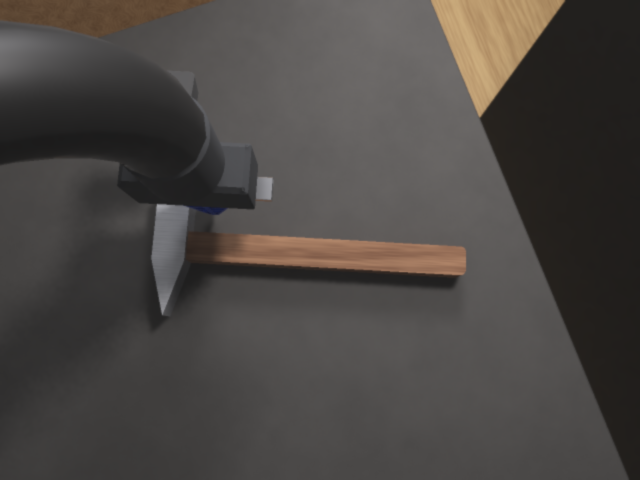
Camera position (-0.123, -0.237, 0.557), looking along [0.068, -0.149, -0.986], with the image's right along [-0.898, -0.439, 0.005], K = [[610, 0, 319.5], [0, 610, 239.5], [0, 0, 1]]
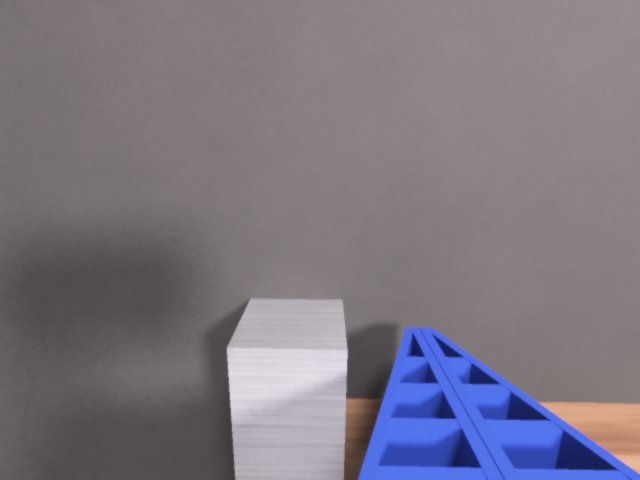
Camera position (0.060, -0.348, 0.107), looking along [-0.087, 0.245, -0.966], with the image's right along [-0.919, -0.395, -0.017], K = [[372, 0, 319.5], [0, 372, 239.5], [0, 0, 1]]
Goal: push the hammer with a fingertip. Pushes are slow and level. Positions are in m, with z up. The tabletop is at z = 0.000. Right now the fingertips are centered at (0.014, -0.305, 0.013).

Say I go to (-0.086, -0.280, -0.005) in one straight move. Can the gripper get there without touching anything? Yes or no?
No
